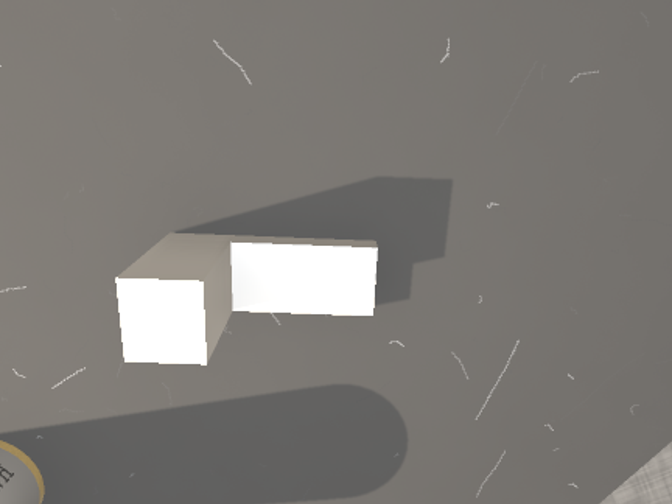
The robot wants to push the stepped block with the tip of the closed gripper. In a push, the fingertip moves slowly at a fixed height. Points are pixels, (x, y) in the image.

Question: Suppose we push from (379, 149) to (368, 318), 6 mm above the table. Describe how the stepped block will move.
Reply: It slides, and turns clockwise by about 30° (seen from above).
